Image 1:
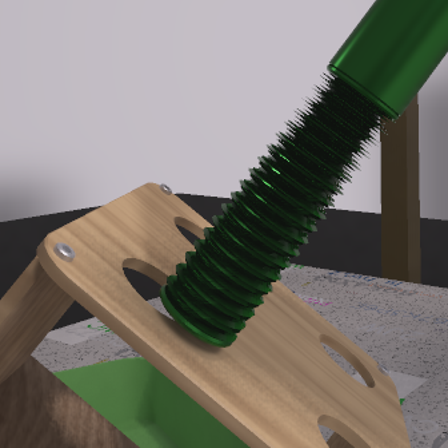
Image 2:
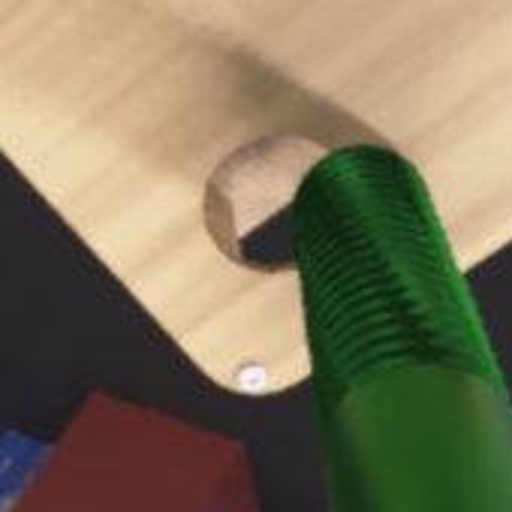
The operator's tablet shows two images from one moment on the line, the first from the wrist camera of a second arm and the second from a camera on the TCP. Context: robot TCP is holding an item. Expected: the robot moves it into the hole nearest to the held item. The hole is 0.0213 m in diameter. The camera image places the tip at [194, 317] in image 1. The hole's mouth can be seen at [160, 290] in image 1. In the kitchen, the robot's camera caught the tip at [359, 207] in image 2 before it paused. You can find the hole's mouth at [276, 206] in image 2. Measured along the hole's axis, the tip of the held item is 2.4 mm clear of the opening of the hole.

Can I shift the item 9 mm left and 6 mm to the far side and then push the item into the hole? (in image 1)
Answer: No. Tilt the item's back end 2° right, pivoting on its tip. Then make that move, and guide it straight in.
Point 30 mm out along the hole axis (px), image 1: [246, 184]
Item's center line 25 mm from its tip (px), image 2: [379, 288]
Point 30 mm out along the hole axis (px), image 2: [296, 301]
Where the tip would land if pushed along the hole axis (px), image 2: [356, 201]
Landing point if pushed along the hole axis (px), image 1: [187, 326]
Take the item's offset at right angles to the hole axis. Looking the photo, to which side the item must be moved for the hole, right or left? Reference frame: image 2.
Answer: Left
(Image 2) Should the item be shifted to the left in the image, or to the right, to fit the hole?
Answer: It should be shifted to the left.
